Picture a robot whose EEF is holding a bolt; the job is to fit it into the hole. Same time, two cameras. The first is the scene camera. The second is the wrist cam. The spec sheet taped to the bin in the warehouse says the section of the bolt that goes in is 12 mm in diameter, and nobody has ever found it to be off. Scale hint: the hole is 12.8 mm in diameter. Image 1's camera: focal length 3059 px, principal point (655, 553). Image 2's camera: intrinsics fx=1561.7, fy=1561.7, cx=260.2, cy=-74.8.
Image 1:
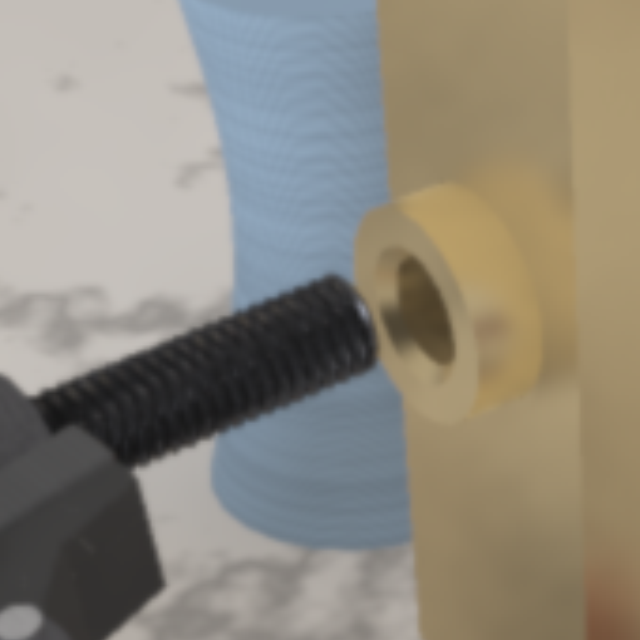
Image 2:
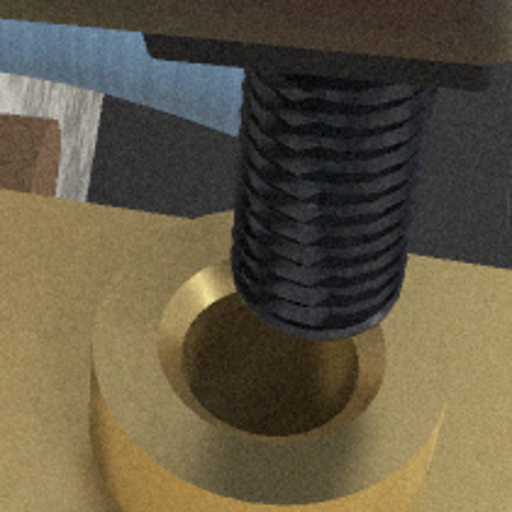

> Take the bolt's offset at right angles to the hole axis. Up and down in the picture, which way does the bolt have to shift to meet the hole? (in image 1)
Down
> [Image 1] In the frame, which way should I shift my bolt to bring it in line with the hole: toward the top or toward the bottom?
bottom
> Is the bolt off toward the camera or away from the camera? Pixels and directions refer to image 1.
toward the camera
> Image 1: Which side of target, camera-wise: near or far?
Near.
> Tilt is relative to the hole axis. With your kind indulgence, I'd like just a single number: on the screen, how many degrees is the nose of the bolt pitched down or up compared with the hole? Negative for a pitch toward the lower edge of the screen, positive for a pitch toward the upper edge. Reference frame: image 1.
+2.0°
